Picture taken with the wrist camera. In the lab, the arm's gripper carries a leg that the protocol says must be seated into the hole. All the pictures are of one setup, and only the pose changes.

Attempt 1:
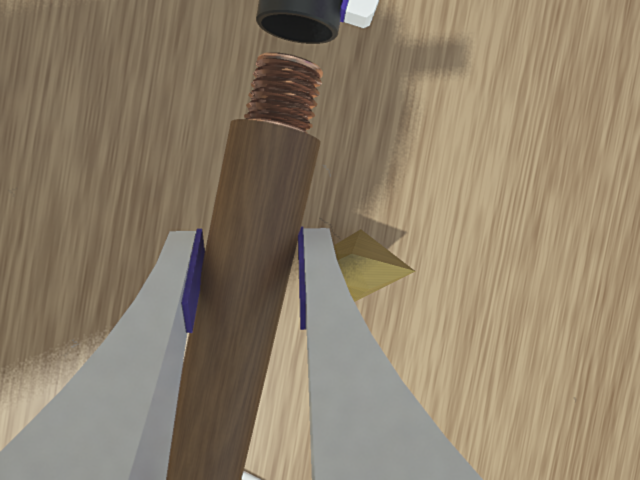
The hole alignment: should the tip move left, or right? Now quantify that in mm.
0 mm
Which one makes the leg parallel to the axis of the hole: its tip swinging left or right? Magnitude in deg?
3 degrees left
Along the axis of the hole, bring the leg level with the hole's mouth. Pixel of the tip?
(296,28)
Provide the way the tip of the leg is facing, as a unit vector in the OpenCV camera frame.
[0.21, -0.98, 0.03]
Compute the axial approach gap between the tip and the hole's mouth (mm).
8

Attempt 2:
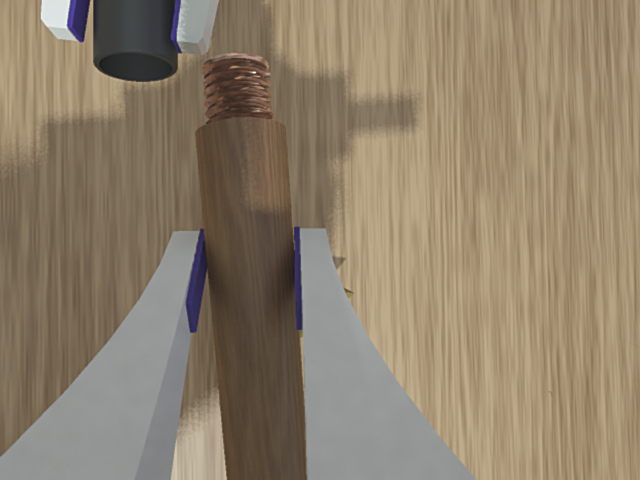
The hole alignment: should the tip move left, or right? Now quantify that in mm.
23 mm left
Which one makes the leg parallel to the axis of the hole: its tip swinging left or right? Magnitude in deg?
3 degrees right
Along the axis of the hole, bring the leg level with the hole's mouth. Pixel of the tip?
(235,63)
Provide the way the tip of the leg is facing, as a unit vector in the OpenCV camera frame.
[-0.09, -0.99, 0.11]
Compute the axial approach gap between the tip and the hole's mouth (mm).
1

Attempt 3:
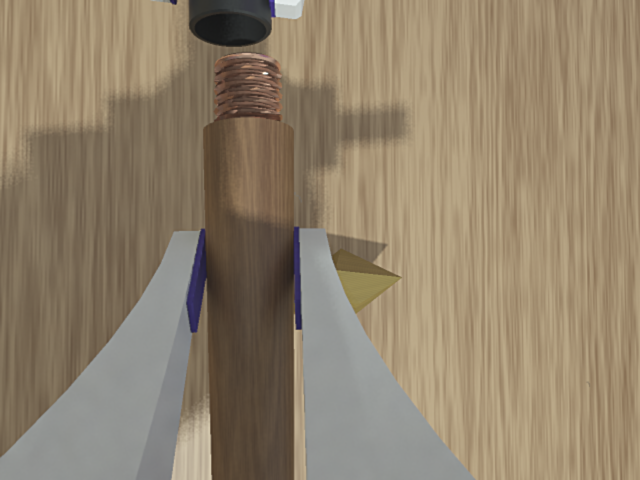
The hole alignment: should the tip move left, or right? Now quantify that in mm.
4 mm left
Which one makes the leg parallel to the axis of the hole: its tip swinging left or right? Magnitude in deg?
0 degrees
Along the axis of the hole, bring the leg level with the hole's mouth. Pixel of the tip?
(247,34)
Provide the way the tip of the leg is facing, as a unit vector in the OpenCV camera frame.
[-0.03, -0.99, 0.12]
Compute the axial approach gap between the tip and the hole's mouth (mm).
8

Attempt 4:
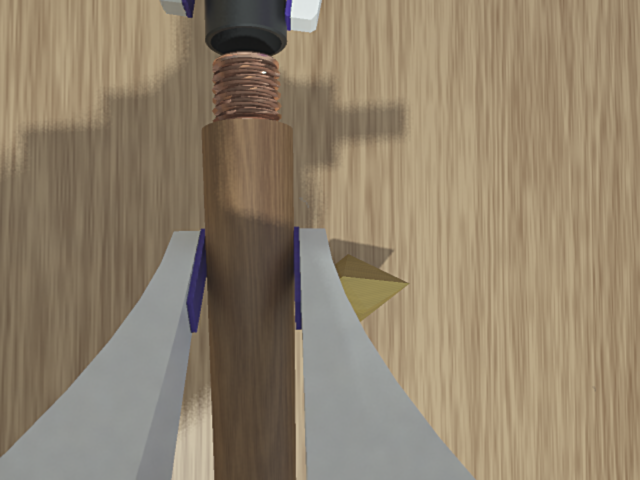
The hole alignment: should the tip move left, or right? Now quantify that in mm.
0 mm
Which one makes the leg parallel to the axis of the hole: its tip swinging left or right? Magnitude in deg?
1 degree right
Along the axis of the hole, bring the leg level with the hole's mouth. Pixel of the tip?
(245,43)
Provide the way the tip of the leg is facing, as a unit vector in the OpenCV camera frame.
[-0.03, -1.00, 0.09]
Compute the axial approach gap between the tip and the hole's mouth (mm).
5
